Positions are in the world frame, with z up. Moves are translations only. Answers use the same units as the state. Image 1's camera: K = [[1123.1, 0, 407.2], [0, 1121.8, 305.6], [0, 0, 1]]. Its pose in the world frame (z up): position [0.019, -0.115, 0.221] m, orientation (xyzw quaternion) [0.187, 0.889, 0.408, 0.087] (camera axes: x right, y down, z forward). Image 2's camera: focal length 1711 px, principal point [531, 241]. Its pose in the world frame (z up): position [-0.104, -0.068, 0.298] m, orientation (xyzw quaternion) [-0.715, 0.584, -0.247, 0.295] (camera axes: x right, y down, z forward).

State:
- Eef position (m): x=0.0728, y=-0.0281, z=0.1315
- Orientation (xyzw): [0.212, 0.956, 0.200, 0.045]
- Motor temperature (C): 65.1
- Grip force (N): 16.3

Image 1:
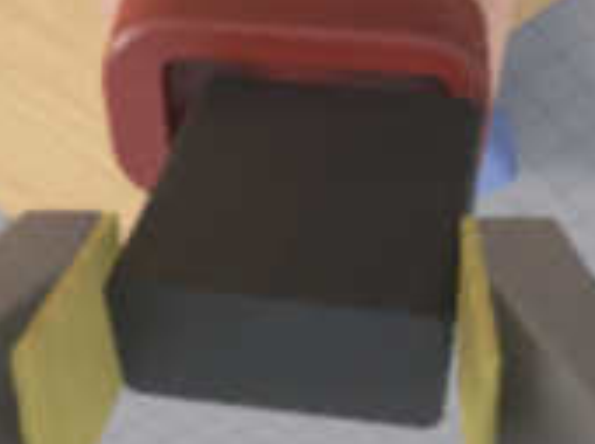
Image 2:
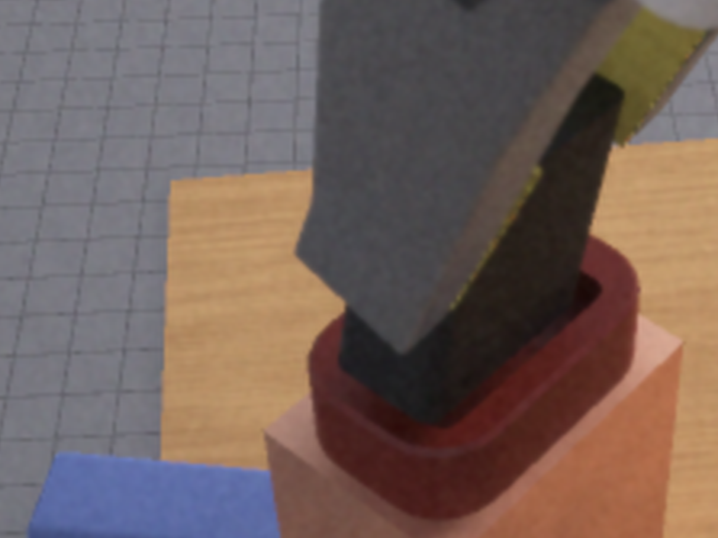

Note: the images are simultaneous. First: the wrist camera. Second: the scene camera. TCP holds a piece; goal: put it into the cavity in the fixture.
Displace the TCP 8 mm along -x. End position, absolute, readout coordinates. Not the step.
x=0.0648, y=-0.0281, z=0.1315
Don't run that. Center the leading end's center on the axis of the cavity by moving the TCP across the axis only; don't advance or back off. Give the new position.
x=0.0774, y=-0.0307, z=0.1315
